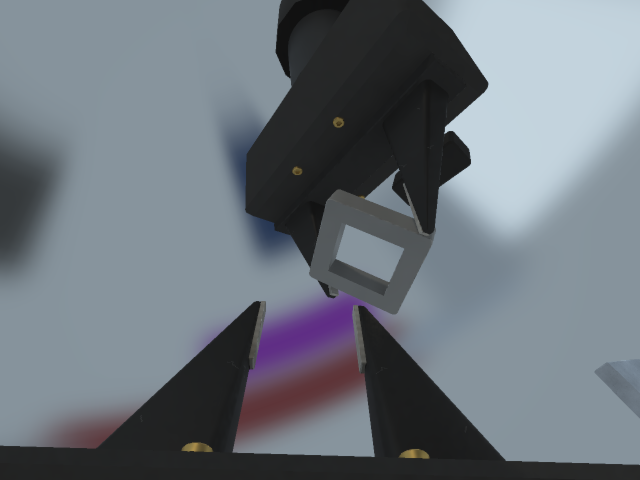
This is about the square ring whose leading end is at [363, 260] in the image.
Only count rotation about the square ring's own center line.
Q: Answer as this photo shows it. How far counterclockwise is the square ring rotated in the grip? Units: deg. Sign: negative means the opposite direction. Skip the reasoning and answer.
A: +27

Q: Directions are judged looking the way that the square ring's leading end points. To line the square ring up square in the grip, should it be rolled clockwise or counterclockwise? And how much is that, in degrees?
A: counterclockwise, 27°

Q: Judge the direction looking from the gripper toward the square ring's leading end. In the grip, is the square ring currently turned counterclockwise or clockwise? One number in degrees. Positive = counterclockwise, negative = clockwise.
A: -27
